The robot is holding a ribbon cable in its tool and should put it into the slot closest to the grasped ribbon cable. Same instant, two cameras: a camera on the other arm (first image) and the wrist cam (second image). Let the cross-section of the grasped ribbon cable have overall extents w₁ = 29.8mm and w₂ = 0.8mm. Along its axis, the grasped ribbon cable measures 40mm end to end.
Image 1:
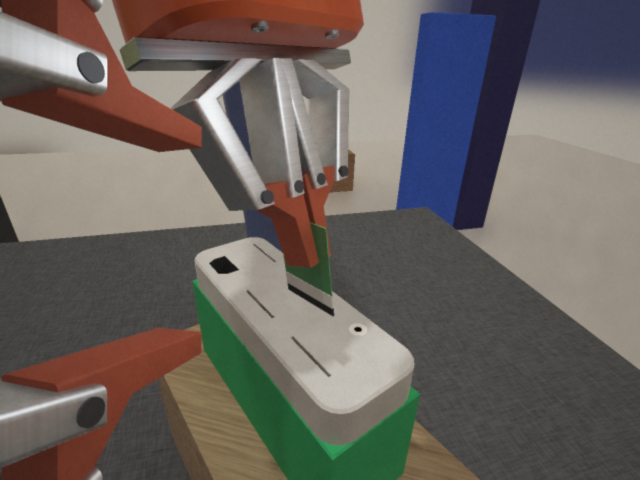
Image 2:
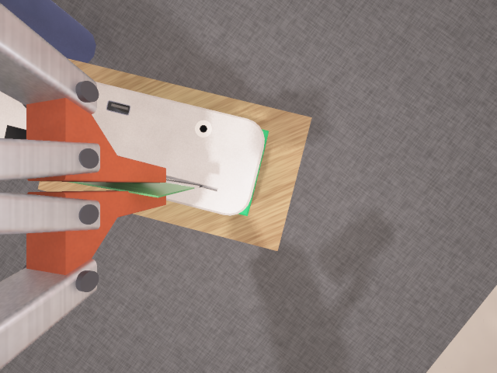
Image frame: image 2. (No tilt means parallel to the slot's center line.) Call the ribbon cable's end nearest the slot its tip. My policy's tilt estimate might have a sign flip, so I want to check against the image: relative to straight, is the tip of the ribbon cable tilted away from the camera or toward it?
The tip is tilted toward the camera.

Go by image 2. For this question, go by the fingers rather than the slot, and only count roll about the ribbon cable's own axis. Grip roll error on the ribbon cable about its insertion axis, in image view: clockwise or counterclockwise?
clockwise

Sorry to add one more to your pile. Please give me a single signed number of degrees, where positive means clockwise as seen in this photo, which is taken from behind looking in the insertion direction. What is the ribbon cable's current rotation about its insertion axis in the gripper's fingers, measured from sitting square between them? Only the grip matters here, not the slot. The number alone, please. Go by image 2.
9

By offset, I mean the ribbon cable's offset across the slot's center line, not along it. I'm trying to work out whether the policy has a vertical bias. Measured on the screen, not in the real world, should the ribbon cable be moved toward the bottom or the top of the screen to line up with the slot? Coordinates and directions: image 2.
Bottom

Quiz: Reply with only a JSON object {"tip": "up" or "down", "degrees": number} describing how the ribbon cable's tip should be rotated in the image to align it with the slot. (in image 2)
{"tip": "down", "degrees": 3}

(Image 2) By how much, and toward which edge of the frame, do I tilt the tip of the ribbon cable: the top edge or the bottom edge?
3° toward the bottom edge

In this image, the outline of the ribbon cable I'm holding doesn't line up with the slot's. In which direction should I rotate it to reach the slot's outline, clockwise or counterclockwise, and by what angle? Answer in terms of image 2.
Clockwise, 5°.

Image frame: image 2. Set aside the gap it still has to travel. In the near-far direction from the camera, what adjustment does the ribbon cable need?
Move it nearer the camera.

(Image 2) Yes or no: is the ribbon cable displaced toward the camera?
No
